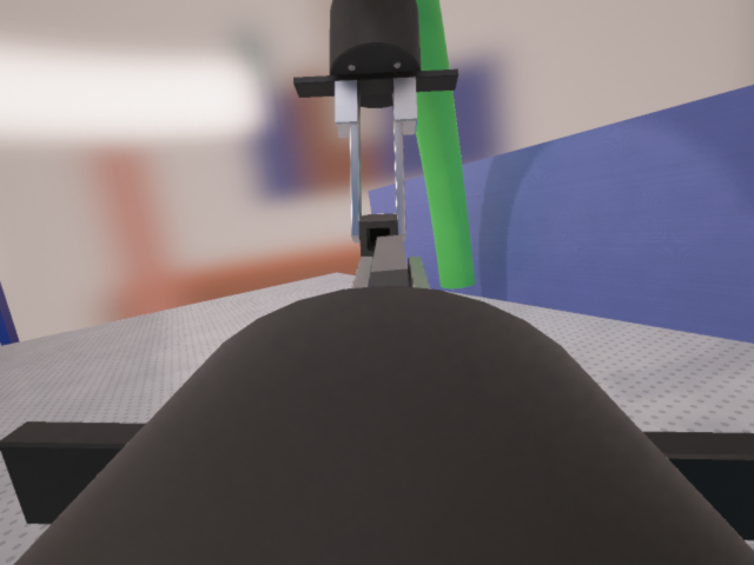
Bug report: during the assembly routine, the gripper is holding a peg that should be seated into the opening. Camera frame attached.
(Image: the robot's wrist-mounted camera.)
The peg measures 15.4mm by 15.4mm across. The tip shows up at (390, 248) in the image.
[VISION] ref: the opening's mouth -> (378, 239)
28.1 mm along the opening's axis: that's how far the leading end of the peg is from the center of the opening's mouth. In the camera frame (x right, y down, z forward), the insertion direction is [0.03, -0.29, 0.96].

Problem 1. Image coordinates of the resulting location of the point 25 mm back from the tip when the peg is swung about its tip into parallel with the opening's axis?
(390, 258)
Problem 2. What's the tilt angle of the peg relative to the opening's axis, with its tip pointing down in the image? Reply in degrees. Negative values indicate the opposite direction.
0
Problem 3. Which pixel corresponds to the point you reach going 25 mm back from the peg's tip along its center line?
(390, 258)
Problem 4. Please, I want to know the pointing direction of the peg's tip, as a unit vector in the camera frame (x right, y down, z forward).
[0.03, -0.29, 0.96]
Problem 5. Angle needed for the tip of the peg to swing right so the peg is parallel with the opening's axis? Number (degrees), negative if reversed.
0
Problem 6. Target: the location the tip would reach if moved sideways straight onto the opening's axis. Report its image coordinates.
(376, 248)
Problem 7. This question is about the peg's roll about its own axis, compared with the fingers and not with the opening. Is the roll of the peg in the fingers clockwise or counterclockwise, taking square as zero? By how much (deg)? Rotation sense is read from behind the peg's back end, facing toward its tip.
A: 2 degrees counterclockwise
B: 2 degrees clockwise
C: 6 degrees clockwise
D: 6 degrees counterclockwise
D
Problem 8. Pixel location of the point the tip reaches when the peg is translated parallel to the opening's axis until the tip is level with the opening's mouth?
(391, 239)
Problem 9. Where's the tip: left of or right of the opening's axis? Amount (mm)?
8.6 mm right
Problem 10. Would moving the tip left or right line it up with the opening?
Left
